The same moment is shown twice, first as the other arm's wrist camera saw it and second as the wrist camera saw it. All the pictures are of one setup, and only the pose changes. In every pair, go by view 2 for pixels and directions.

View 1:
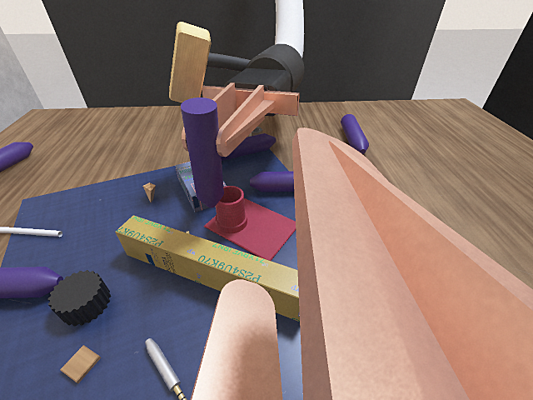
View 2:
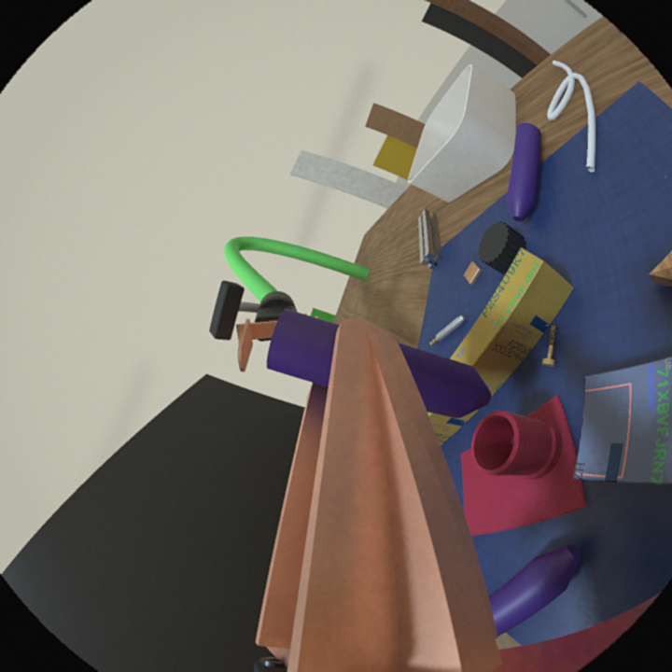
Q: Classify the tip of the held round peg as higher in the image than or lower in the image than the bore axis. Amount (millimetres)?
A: 18.5 mm higher
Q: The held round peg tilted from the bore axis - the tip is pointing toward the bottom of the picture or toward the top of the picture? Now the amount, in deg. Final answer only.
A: 1.0 degrees up
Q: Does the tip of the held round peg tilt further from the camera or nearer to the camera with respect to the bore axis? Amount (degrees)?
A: 4.4 degrees nearer
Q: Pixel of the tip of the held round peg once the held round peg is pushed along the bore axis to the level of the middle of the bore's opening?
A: [488, 398]

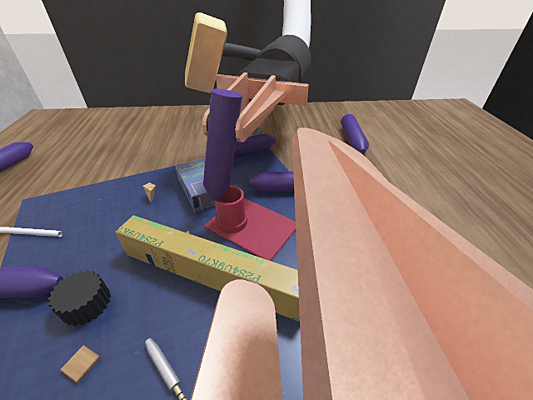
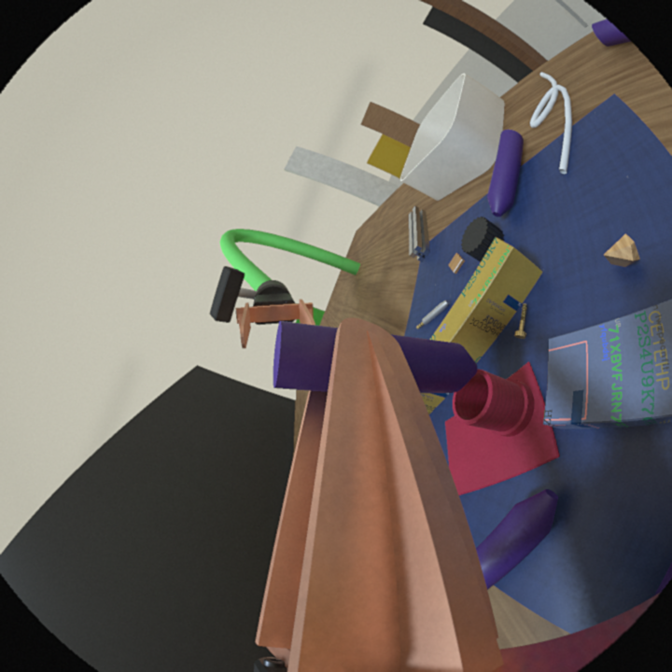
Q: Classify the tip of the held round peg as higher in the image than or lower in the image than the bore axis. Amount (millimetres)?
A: 13.1 mm higher
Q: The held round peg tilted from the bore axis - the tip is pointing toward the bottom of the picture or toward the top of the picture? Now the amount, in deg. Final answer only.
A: 12.4 degrees up
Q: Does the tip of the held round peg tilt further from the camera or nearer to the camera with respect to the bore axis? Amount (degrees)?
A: 7.6 degrees further
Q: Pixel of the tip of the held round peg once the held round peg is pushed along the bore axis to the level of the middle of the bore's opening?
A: [473, 369]

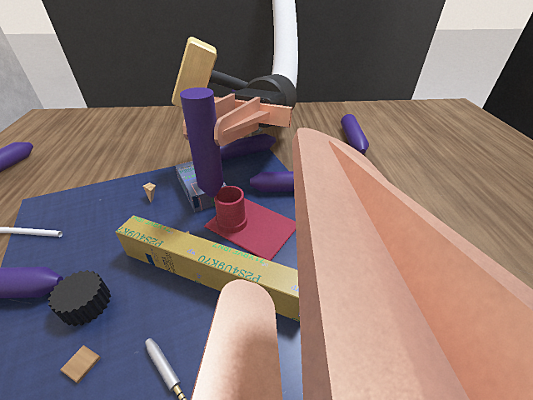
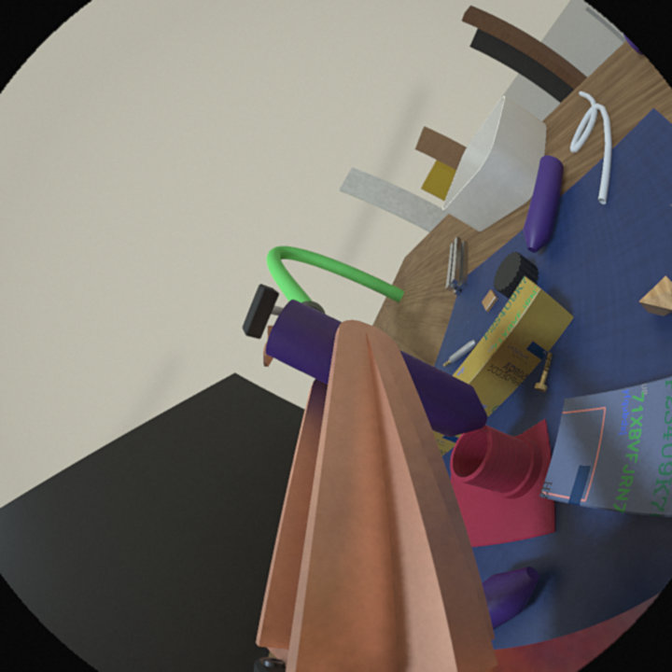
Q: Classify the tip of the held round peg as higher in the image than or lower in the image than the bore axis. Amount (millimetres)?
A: 14.9 mm higher
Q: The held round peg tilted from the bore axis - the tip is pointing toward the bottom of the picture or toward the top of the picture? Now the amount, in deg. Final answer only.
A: 0.2 degrees up
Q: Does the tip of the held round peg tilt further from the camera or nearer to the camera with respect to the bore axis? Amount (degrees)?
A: 0.3 degrees further
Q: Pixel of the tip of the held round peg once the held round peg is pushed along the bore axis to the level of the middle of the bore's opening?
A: [485, 422]

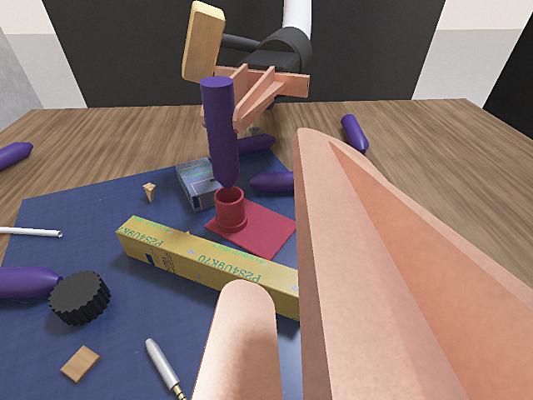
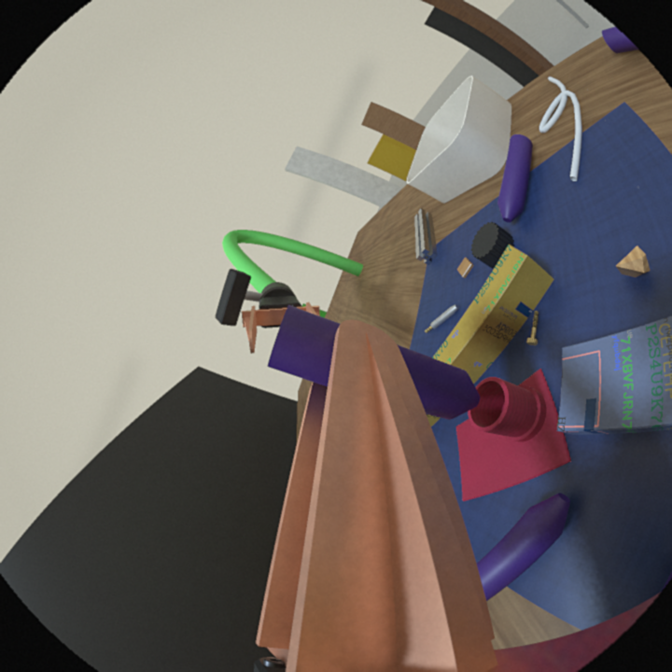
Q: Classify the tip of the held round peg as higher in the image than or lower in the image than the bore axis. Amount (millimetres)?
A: 0.0 mm
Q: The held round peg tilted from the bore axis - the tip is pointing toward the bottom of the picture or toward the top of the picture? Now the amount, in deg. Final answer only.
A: 0.0 degrees
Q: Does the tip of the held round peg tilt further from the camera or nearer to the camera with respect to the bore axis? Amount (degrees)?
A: 0.0 degrees
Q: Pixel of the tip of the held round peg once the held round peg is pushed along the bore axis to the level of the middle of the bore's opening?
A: [486, 403]

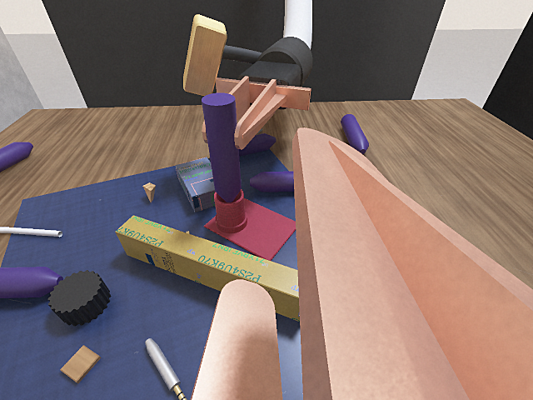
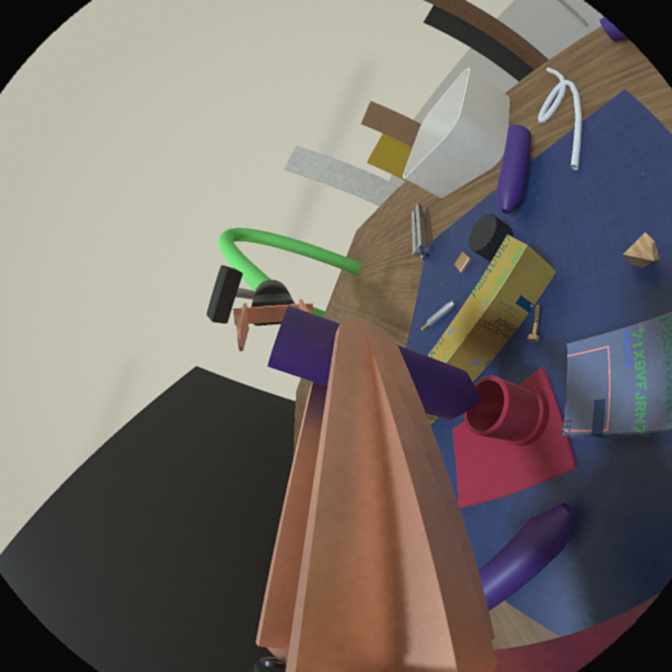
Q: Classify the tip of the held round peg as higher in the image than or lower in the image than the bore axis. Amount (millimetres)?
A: 0.9 mm higher
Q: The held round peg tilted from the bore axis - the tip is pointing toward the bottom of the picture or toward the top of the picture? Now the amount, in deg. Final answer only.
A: 0.0 degrees
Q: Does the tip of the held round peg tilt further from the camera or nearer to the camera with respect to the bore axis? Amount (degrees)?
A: 0.0 degrees
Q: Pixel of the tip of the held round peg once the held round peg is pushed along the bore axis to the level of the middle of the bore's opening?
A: [474, 400]

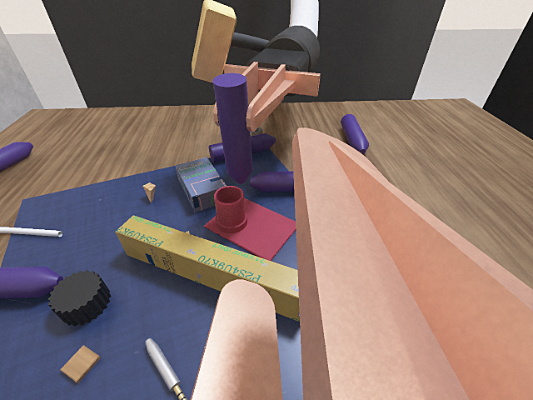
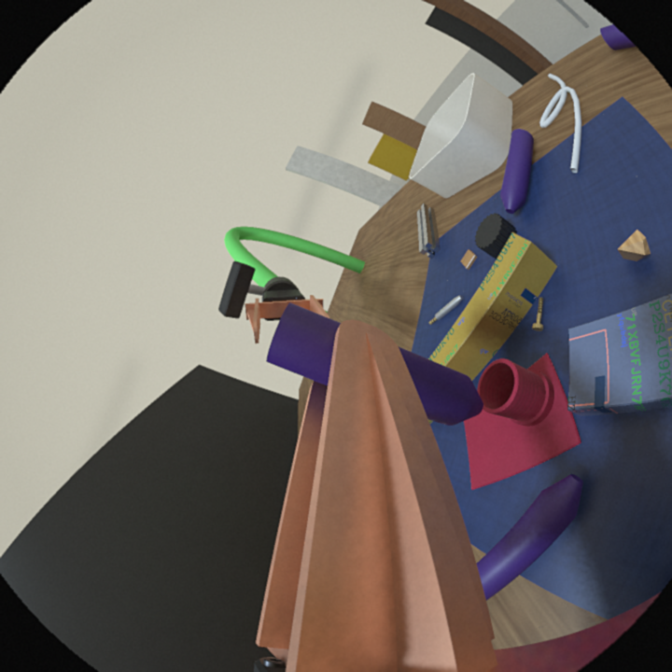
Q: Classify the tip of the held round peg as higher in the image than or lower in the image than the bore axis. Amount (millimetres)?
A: 12.7 mm lower
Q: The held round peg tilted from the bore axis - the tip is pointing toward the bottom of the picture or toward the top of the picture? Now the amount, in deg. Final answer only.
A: 2.3 degrees down
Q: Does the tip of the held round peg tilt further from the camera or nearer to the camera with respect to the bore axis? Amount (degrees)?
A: 4.0 degrees nearer
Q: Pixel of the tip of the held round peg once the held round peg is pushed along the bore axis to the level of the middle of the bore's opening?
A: [492, 411]
